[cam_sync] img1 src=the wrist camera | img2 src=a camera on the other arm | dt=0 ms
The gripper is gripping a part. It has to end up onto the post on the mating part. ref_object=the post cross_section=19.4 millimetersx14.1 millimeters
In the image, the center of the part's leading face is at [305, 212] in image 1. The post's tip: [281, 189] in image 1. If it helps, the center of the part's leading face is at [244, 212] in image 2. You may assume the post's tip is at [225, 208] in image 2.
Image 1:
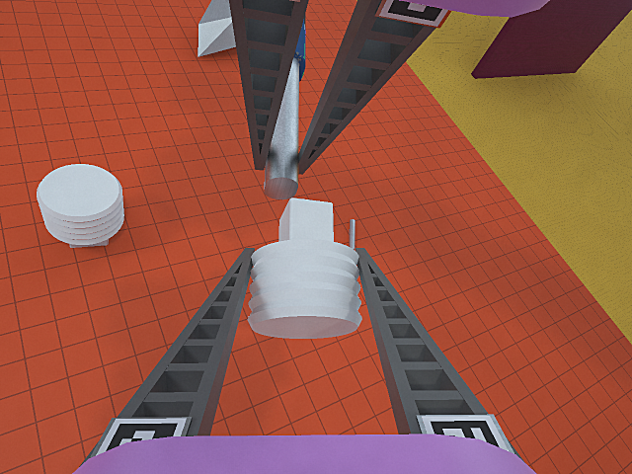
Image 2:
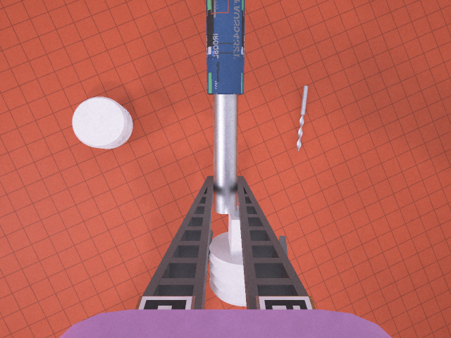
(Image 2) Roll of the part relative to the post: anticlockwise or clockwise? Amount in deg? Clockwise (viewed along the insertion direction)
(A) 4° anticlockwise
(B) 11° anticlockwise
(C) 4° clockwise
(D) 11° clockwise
C
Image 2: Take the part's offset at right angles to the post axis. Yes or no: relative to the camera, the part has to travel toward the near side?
Yes
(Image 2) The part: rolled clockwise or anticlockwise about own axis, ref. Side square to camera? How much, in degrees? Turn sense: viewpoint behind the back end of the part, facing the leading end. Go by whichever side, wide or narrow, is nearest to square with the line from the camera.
Clockwise, 7°
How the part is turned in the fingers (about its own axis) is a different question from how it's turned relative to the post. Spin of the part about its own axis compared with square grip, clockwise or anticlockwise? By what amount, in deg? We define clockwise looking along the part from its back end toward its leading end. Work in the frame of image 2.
Clockwise, 15°
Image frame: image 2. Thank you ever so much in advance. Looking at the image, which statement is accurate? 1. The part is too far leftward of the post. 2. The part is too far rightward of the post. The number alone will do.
2
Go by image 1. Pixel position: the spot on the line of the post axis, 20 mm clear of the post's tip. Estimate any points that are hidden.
[279, 231]
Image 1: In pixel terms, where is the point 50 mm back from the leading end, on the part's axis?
[304, 323]
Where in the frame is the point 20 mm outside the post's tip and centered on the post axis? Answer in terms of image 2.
[225, 238]
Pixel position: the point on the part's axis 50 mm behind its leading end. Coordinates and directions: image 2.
[243, 282]
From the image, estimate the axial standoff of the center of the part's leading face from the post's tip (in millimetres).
6 mm
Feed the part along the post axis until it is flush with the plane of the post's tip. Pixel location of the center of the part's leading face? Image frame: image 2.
[244, 203]
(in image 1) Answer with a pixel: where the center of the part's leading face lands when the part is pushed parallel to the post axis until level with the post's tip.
[305, 200]
